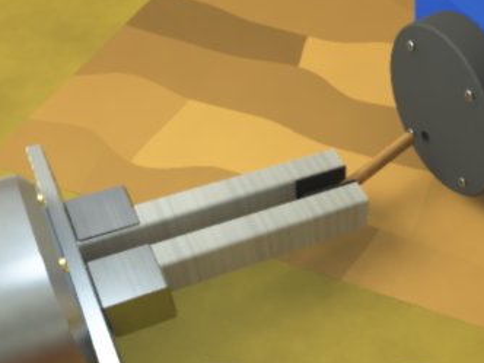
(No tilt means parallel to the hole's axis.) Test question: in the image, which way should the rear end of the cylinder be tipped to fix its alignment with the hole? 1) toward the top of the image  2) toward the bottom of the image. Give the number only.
1
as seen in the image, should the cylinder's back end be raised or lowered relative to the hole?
it should be raised.
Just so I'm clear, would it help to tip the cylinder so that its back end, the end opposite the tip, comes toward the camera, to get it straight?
No
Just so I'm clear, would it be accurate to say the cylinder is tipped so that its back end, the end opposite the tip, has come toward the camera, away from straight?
Yes
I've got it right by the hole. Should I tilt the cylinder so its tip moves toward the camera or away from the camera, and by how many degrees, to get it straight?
Tip toward the camera, 8°
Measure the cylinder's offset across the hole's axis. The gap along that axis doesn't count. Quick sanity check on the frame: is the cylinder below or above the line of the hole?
Above
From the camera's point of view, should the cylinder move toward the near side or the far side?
Toward the near side.
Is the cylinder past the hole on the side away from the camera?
Yes
